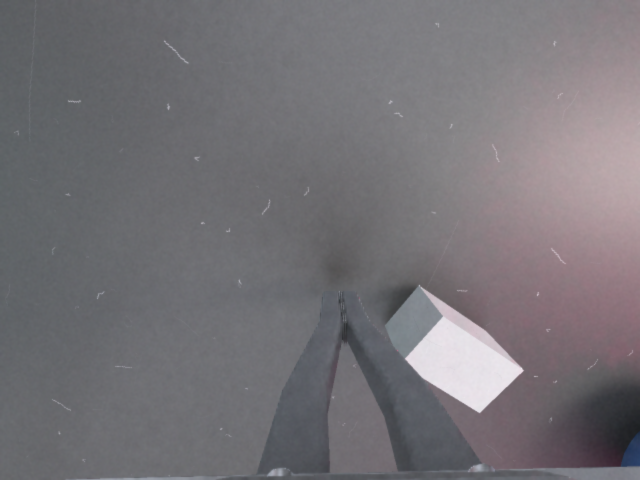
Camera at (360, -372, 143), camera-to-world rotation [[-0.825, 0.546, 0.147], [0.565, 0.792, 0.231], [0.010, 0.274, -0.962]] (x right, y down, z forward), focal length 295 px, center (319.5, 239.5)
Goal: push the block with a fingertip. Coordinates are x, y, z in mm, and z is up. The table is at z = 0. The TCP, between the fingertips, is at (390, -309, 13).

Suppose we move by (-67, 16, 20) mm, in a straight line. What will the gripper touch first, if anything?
Nothing

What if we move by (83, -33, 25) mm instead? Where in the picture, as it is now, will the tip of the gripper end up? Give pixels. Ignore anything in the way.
(136, 372)

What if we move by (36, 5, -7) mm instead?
(287, 337)
